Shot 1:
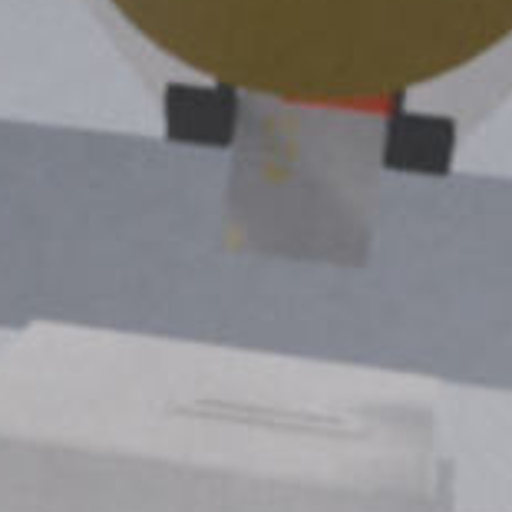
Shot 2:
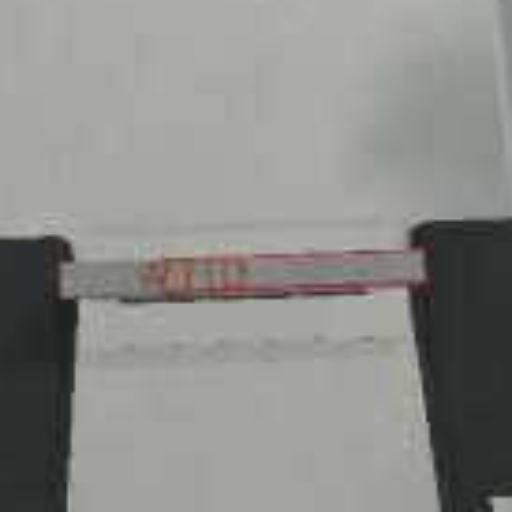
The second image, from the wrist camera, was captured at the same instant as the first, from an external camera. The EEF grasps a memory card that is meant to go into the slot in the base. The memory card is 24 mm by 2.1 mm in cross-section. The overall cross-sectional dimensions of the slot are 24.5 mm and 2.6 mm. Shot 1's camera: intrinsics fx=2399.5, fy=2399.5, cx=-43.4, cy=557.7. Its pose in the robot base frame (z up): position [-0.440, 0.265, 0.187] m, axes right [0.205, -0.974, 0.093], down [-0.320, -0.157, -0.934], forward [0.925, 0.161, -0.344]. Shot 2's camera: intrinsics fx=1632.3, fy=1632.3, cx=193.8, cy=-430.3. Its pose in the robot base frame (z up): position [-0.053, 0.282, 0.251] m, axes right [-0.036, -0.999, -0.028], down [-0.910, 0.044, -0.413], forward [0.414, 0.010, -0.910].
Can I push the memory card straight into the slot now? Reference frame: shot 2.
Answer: Yes. It's lined up and straight, so slide it straight in.
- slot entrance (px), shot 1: (269, 411)
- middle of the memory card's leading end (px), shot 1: (291, 258)
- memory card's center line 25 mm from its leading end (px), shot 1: (313, 105)
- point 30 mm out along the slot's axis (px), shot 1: (295, 235)
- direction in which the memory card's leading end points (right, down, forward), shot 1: [-0.09, 0.93, 0.34]
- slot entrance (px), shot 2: (242, 285)
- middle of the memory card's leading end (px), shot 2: (242, 281)
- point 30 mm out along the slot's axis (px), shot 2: (242, 280)
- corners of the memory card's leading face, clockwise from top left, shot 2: (98, 273), (385, 261), (387, 289), (98, 300)
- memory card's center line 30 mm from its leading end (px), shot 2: (242, 273)
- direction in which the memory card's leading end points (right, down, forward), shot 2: [0.03, 0.41, 0.91]
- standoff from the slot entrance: 26 mm
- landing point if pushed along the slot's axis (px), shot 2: (242, 285)
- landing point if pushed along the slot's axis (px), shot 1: (269, 411)
